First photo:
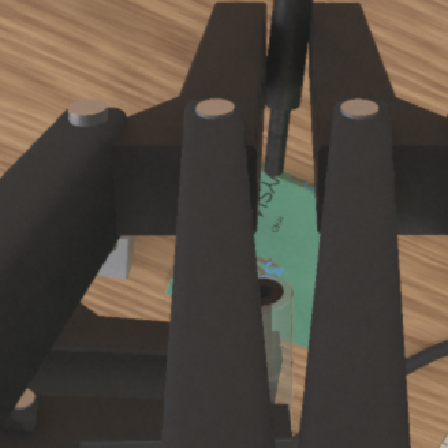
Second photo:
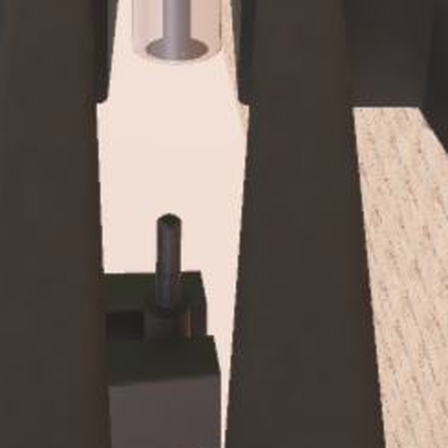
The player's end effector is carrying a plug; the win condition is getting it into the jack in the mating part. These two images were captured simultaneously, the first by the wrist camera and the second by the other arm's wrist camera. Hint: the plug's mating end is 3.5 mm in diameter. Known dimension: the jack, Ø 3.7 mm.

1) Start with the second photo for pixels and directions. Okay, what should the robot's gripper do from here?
Tilt the plug's tail end 6 degrees towards the camera, pivoting on its tip. Shift the plug 1.0 mm right and 2.1 mm towards the camera. Then guide it straight in.
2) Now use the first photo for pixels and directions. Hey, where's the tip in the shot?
[273, 173]
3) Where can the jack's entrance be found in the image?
[261, 291]
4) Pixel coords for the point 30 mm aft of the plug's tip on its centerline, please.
[291, 14]
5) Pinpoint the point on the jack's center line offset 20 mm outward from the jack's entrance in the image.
[261, 199]
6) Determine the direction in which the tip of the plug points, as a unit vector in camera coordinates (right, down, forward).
[-0.12, 0.92, 0.38]
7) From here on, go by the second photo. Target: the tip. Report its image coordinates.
[169, 218]
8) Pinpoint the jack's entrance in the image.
[176, 48]
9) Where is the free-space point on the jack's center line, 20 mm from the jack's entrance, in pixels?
[176, 187]
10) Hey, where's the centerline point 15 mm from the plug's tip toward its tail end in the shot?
[167, 308]
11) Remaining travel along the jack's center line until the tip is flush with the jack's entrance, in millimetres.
25.9 mm
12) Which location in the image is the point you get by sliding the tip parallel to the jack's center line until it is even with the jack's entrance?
[169, 42]
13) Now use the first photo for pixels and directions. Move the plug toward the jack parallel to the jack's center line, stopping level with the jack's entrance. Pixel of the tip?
[273, 294]
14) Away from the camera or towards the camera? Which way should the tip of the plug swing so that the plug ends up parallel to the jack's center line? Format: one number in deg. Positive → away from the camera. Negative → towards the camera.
-1
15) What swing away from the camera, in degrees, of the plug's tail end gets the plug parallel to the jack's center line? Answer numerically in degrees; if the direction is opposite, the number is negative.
1
